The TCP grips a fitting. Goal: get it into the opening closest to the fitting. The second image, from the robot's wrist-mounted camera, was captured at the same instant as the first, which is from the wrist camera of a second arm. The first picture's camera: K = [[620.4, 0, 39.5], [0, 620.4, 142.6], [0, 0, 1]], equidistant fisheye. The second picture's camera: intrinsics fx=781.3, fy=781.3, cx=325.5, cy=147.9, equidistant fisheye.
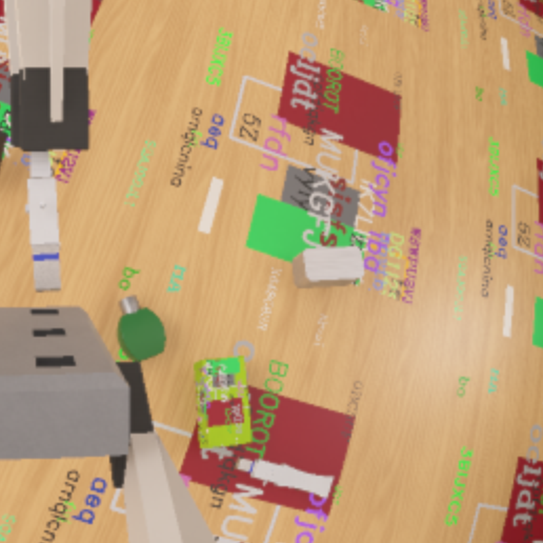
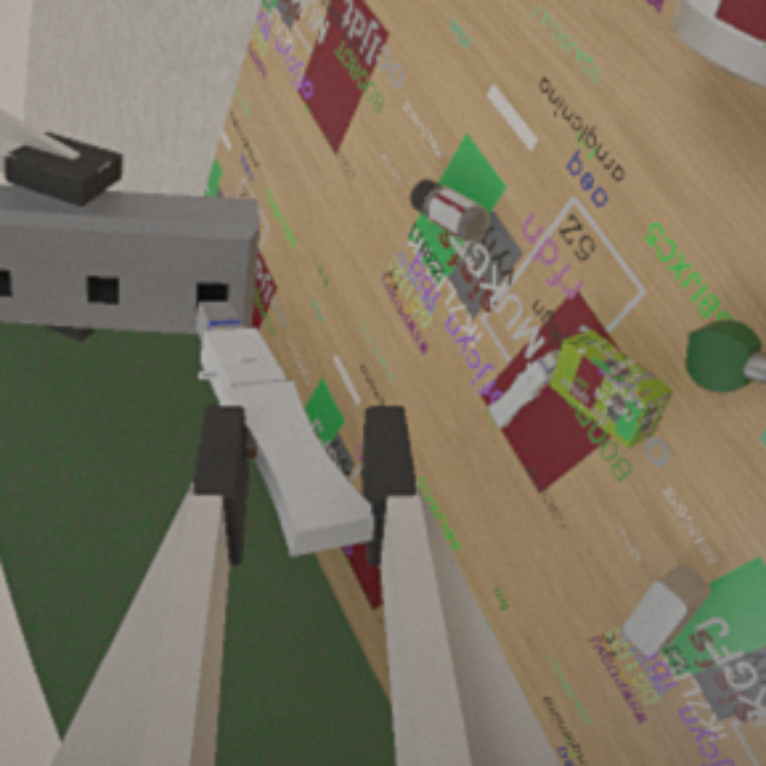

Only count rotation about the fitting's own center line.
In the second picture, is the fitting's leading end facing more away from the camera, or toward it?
Away
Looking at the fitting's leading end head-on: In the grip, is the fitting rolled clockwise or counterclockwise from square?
Counterclockwise
